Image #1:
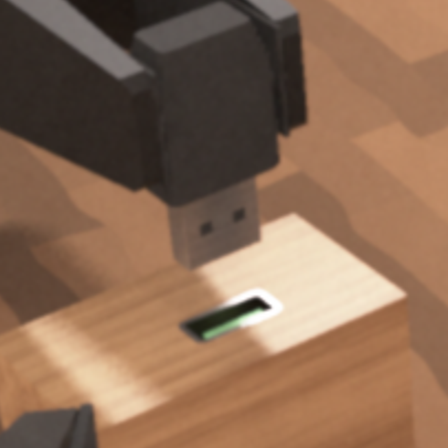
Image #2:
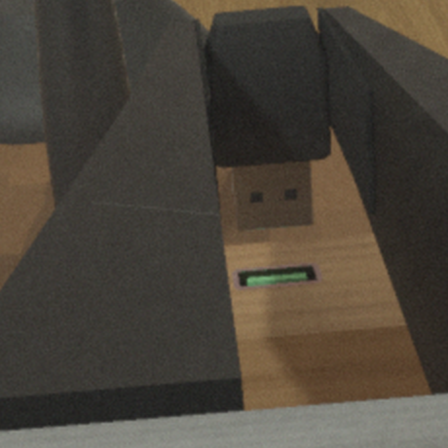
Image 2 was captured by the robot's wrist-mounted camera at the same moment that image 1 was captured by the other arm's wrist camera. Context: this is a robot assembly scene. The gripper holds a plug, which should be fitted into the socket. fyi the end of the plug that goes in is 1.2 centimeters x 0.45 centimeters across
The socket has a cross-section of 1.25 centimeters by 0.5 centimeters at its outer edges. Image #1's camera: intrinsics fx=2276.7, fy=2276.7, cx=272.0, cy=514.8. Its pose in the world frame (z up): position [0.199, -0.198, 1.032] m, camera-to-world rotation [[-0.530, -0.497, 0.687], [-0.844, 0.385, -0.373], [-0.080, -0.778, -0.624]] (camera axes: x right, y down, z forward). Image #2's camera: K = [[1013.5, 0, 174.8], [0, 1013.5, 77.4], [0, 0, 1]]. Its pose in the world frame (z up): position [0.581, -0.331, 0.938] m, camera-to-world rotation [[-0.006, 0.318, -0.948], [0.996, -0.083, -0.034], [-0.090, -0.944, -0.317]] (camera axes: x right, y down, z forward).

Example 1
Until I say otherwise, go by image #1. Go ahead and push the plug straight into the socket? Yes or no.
No. Move the plug 0.6 mm right and 1.1 mm closer to the camera. Then slide it straight in.
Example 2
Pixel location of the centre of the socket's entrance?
(229, 316)
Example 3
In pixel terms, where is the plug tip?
(218, 250)
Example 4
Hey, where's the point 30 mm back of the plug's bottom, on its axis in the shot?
(195, 54)
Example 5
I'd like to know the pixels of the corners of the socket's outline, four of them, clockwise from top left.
(183, 325), (257, 293), (276, 308), (201, 340)
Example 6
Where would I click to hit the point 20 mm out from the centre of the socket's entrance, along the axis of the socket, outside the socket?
(216, 193)
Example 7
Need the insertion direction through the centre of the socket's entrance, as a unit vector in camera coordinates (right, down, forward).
[0.08, 0.78, 0.62]
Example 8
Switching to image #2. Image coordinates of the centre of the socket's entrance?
(276, 276)
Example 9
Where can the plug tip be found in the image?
(274, 222)
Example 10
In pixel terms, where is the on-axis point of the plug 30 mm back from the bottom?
(262, 40)
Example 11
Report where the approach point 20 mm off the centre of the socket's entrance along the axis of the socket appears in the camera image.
(269, 162)
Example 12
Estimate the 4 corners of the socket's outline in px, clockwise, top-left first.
(237, 271), (313, 265), (317, 280), (239, 287)
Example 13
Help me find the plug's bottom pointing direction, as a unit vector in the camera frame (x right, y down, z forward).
[0.09, 0.94, 0.32]
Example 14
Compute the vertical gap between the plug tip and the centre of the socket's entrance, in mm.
10.3 mm
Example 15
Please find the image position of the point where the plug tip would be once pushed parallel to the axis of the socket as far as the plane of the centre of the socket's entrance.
(277, 280)
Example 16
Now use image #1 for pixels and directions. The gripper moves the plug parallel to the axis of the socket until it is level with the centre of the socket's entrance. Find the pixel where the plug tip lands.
(224, 313)
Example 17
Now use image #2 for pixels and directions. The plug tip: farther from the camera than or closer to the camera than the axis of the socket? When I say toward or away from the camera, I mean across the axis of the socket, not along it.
Closer
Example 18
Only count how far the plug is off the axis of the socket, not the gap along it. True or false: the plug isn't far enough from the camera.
True
